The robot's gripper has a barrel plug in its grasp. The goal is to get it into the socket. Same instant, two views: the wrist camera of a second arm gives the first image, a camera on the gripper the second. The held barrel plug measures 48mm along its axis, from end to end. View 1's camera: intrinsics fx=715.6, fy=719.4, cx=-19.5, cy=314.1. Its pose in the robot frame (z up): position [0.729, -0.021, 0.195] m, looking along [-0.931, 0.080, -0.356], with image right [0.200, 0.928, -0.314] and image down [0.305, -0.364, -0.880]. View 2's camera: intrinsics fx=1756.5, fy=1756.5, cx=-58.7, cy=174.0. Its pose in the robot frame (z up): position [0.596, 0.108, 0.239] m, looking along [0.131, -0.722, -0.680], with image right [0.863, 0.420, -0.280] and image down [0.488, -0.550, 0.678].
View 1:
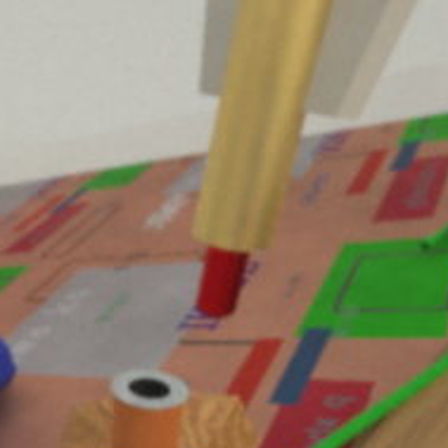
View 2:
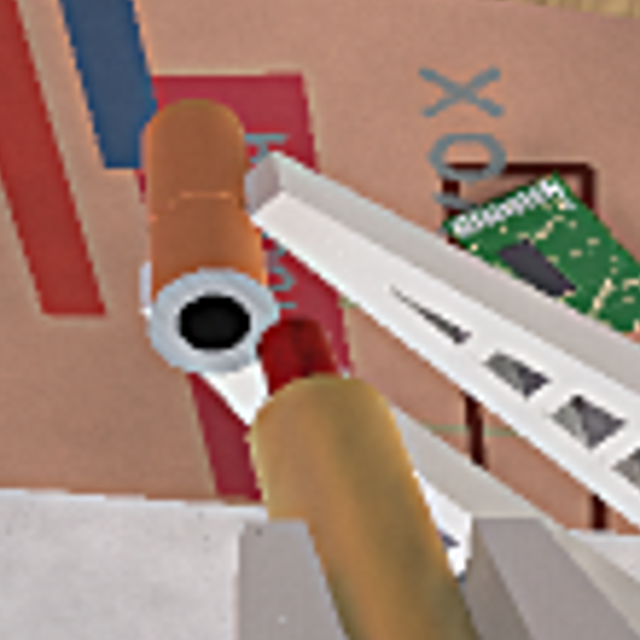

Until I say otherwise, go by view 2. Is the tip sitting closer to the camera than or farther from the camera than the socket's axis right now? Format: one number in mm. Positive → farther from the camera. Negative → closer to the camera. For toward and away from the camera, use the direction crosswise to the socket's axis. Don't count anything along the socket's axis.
-6.2
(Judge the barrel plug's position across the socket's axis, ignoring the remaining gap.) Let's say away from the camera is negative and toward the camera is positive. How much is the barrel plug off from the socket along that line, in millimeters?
+6.2 mm
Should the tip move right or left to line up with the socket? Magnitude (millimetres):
Left, 5.8 mm
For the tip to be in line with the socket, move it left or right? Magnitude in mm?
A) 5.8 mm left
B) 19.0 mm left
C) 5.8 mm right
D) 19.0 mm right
A
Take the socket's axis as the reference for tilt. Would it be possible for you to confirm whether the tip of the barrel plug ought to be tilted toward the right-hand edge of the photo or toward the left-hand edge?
It ought to be tilted toward the right-hand edge.
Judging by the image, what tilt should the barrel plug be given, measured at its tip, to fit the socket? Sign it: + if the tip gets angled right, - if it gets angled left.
5.1°
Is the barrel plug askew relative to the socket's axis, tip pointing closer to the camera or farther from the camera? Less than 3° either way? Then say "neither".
neither
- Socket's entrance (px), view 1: (149, 388)
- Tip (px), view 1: (214, 312)
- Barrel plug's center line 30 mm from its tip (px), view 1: (266, 87)
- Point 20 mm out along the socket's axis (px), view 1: (161, 256)
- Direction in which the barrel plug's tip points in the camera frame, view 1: [-0.06, 0.89, 0.45]
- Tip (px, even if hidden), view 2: (290, 339)
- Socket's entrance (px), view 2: (213, 323)
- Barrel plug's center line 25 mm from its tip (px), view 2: (367, 573)
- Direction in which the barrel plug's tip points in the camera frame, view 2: [-0.02, -0.51, 0.86]
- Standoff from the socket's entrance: 11.2 mm
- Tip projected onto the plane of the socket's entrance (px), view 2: (276, 254)
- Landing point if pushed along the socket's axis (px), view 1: (204, 383)
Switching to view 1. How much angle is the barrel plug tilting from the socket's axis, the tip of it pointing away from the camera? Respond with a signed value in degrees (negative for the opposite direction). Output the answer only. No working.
1.1
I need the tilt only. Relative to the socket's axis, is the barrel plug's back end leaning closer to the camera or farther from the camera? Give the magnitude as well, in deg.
Closer, 1.1°
